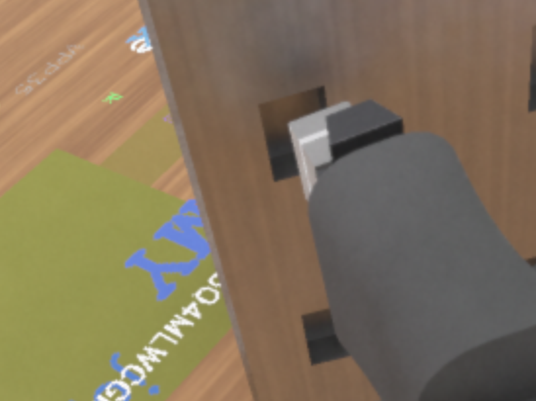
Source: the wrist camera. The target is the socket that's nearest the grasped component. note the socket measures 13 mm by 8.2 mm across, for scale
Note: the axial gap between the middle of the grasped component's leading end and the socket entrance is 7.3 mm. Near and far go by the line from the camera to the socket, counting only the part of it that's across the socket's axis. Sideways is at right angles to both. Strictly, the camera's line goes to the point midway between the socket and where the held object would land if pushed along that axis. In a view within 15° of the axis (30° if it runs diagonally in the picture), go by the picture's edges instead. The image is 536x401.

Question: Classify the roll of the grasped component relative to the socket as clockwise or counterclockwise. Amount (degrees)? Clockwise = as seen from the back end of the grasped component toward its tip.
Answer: counterclockwise, 2.3°

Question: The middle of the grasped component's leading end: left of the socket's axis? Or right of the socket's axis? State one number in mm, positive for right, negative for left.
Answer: 2.2

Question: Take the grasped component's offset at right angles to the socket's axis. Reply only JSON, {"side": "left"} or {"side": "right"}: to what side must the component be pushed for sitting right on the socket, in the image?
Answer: {"side": "left"}

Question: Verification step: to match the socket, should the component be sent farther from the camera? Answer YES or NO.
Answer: YES

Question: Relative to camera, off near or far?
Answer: Near

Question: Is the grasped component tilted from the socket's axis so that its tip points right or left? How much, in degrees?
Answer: left, 5.2°

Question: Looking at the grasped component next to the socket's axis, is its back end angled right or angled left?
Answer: right

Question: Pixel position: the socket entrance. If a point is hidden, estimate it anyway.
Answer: [298, 136]

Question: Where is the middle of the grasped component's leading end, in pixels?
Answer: [324, 149]

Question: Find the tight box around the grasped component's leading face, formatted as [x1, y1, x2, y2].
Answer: [288, 101, 357, 192]

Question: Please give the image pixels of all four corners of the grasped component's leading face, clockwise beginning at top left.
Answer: [288, 122], [345, 101], [357, 173], [304, 192]

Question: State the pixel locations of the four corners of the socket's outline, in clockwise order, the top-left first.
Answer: [258, 104], [324, 85], [335, 165], [273, 182]

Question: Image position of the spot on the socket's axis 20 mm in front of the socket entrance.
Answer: [343, 242]

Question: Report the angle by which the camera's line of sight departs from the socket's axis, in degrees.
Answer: 39.5°

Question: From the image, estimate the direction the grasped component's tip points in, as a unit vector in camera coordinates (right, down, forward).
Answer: [-0.15, -0.64, 0.75]

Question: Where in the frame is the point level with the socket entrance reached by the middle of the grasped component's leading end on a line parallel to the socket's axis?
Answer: [308, 114]

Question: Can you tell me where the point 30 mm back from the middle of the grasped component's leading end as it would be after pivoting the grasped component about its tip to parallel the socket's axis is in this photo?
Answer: [413, 342]
